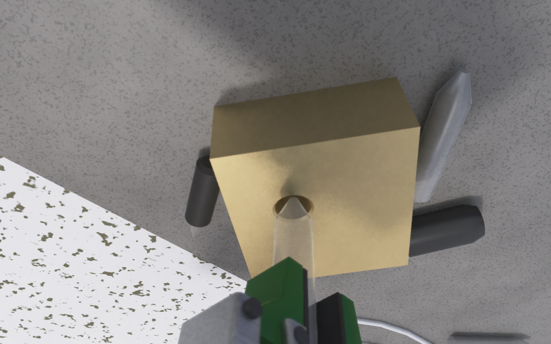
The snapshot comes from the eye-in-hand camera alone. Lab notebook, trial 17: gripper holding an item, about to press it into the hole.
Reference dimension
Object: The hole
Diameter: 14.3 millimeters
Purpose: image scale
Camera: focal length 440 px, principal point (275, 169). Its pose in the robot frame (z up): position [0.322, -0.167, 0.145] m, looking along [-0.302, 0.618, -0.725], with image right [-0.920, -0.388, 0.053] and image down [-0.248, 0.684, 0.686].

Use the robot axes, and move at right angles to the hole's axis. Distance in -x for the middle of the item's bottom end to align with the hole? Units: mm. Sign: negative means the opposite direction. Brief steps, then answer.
Move right ≈ -0.5 mm, along [-0.88, -0.48, 0.00]
Move away from the camera ≈ 5.7 mm, along [-0.48, 0.88, 0.00]
x: -0.5 × -0.88 + 5.7 × -0.48 = -2.3 mm
Answer: 2.3

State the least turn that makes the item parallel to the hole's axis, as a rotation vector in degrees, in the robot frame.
[-2, -6, 0]

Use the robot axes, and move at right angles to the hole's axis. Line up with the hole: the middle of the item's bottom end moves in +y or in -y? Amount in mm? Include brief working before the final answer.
Move right ≈ -0.5 mm, along [-0.88, -0.48, 0.00]
Move away from the camera ≈ 5.7 mm, along [-0.48, 0.88, 0.00]
y: -0.5 × -0.48 + 5.7 × 0.88 = 5.3 mm
Answer: 5.3 mm +y

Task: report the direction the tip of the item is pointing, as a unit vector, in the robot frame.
[-0.11, 0.04, -0.99]

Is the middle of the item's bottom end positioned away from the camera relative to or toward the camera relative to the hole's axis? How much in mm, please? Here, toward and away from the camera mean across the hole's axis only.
5.7 mm toward

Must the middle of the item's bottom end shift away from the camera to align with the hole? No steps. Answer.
yes

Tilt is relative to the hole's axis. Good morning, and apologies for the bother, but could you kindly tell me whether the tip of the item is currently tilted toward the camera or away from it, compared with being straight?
Away

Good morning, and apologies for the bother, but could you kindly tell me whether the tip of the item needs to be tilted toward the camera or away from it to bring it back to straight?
Toward

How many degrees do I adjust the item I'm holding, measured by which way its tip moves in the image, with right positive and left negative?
-4°

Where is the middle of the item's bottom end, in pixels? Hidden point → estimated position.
(293, 200)

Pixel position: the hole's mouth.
(293, 209)

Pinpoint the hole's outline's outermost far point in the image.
(294, 221)

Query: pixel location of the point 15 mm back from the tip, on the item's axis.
(293, 229)

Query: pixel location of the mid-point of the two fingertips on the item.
(301, 292)

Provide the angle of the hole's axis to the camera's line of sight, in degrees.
49

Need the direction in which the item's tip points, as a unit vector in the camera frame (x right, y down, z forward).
[0.03, -0.63, 0.78]

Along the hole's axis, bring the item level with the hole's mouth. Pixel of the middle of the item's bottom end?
(293, 199)

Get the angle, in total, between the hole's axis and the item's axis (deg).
7
